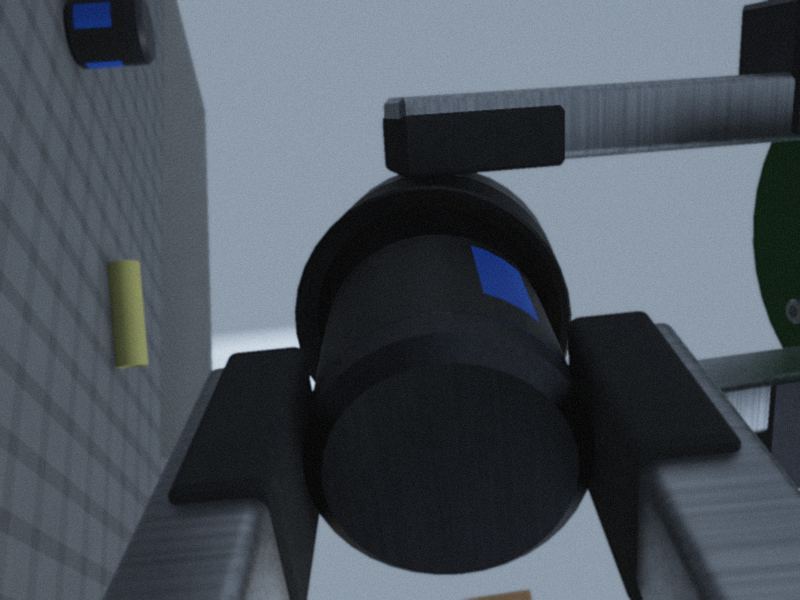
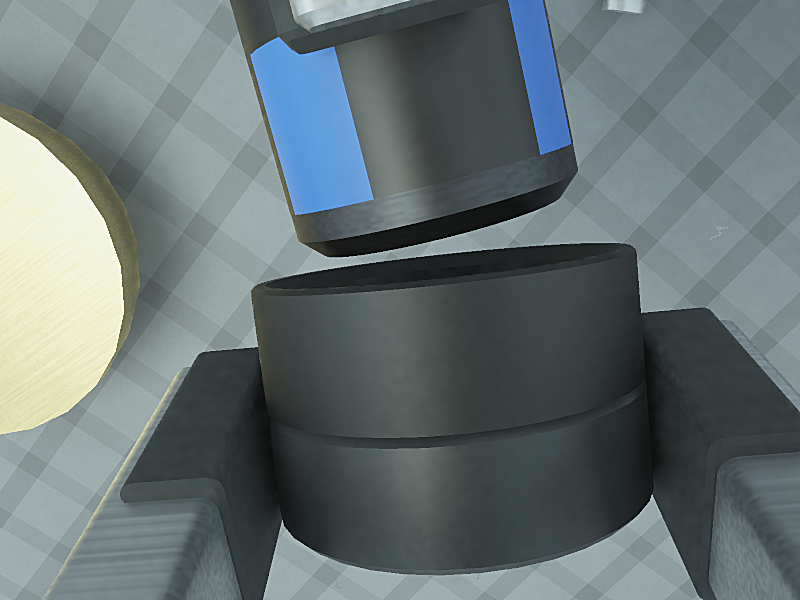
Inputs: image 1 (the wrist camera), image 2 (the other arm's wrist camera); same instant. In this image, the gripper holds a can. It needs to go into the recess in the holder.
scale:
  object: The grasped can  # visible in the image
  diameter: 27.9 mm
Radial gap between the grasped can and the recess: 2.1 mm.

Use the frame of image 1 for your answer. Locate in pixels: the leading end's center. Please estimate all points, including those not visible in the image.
[434, 331]
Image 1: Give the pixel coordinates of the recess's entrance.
[430, 325]
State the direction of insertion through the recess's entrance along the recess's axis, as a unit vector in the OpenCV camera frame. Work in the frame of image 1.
[0.11, -0.29, 0.95]
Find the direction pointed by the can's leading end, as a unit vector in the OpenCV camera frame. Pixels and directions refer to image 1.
[0.00, -0.41, 0.91]
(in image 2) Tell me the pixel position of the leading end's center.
[440, 223]
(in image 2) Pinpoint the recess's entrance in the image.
[439, 264]
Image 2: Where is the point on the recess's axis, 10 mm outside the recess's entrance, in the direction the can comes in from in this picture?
[428, 163]
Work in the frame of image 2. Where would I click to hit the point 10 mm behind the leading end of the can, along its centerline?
[416, 122]
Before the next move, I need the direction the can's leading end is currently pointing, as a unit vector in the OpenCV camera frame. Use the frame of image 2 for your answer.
[0.25, 0.95, 0.20]
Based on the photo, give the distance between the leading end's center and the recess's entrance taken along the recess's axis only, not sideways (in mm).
4.0
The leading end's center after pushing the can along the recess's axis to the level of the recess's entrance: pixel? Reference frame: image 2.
[444, 263]
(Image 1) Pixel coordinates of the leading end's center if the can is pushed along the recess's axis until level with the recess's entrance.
[436, 321]
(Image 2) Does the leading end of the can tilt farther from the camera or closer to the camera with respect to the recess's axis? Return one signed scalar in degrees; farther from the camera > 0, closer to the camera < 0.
6
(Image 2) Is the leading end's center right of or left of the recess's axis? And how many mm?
0.5 mm right
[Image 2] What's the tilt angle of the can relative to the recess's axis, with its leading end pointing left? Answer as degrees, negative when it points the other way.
-8
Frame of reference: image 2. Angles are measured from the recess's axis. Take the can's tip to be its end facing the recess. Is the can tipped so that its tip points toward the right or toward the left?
Its tip points toward the right.
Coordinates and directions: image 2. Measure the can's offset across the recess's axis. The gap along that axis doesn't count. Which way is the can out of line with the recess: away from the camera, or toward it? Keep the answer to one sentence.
It is out of line toward the camera.
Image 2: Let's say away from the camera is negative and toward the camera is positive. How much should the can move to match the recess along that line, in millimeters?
-0.8 mm
